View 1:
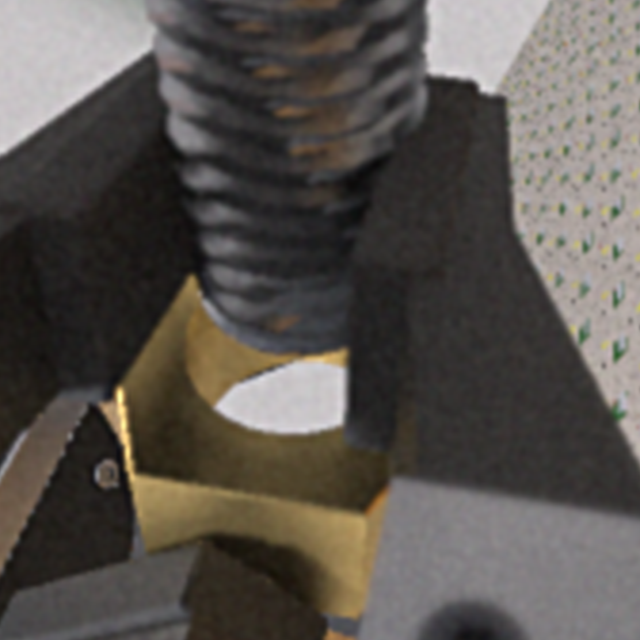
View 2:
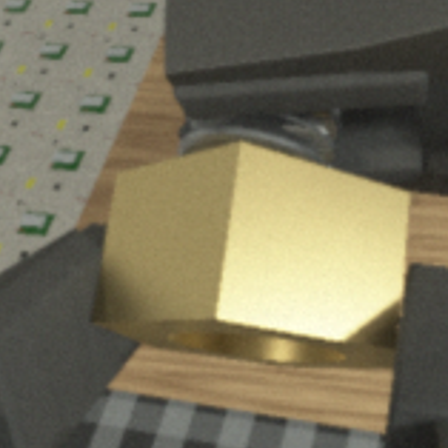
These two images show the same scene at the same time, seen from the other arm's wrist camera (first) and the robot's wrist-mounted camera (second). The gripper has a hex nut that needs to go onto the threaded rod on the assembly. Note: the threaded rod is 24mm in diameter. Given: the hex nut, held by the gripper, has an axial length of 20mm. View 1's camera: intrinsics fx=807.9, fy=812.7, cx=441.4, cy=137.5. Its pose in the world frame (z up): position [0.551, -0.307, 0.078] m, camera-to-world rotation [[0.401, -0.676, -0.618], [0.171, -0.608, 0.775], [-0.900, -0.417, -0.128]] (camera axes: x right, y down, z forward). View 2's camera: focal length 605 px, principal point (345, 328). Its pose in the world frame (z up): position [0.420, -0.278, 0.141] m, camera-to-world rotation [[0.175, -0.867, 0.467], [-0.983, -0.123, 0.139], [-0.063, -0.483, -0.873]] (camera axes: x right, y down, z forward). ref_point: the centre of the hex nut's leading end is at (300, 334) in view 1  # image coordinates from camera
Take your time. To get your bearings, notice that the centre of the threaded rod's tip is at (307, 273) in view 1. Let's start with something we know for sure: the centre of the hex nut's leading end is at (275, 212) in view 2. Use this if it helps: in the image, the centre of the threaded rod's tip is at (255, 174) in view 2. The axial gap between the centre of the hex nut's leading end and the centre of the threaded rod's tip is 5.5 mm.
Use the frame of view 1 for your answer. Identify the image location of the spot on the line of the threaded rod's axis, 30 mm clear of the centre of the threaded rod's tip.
(316, 425)
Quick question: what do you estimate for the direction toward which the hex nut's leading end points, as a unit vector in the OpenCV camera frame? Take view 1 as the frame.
[0.10, -0.80, -0.59]
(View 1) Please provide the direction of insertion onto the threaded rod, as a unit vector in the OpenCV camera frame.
[0.07, -0.78, -0.62]
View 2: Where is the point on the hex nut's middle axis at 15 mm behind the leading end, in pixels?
(263, 311)
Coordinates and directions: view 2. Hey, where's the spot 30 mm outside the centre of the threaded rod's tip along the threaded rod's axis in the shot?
(221, 373)
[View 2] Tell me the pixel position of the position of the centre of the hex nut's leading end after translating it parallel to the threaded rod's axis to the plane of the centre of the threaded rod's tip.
(281, 176)
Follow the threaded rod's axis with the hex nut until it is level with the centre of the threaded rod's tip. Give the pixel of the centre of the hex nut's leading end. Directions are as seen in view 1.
(297, 301)
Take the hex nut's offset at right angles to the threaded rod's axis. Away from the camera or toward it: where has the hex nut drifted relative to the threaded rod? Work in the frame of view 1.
Toward it
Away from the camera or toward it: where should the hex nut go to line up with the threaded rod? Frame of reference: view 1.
Away from it
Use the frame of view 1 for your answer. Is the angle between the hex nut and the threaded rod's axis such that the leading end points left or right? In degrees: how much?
3° right
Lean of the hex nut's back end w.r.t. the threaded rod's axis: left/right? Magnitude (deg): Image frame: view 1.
3° left
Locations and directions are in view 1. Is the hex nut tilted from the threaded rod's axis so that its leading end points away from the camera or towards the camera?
Away
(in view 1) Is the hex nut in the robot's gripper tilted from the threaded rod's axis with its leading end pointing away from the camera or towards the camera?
Away
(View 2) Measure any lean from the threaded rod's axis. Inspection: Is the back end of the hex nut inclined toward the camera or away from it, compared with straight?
The back end is inclined 2° toward the camera.
